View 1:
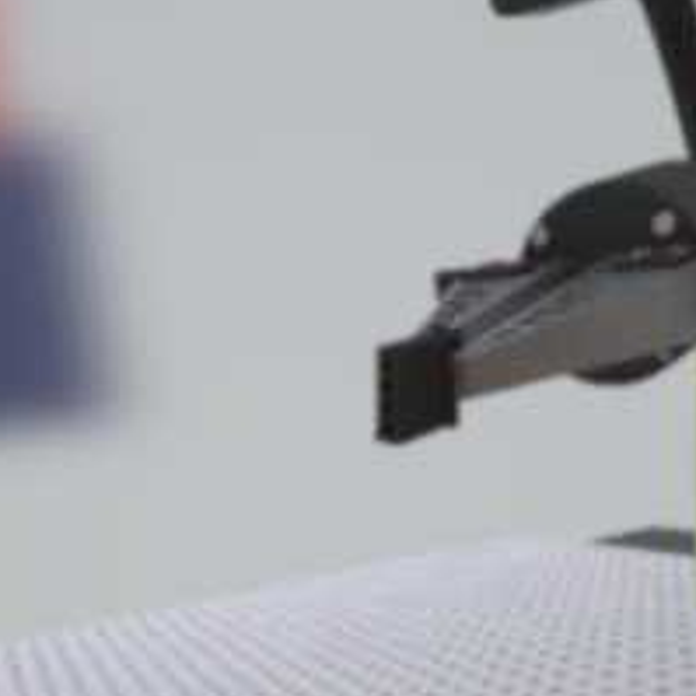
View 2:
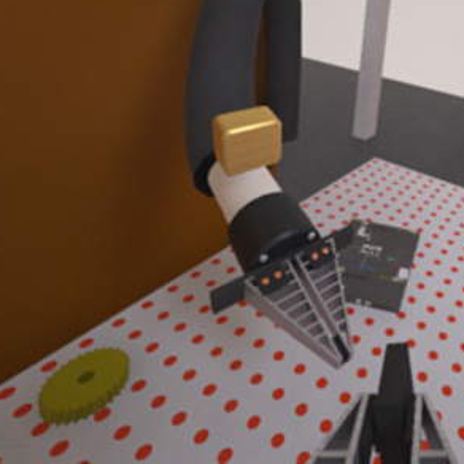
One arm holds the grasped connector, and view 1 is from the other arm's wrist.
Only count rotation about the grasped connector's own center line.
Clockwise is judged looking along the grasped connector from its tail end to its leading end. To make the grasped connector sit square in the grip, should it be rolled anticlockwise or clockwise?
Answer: clockwise
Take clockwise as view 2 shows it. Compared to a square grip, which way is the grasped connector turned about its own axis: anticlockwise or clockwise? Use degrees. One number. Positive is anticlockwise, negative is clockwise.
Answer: 6.4
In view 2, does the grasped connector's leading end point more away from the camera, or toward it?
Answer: away
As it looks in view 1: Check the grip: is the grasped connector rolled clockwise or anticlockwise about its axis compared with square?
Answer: clockwise
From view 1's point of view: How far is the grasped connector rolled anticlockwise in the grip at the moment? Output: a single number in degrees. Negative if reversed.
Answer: -6.4
